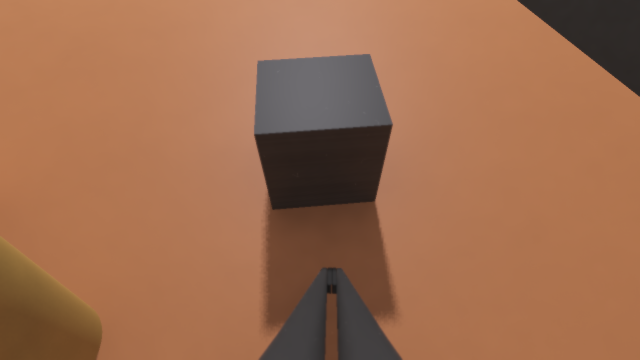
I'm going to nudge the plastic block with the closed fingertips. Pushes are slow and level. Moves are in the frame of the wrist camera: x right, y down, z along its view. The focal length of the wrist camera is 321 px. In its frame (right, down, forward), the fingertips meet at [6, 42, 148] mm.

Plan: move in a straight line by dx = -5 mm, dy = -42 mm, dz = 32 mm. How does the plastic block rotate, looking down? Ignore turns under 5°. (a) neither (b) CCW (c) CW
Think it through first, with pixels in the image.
The push goes from [331, 271] to [320, 180].
In the image, it goes mostly up.
The center of mass is at [319, 134]. Projected to the push's height, it's at [319, 154].
The push's line passes through the center of mass.
Pushing up, through the center of mass, slides it with almost no turn.
Answer: a

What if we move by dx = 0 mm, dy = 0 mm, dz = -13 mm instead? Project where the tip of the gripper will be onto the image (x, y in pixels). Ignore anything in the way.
[333, 280]
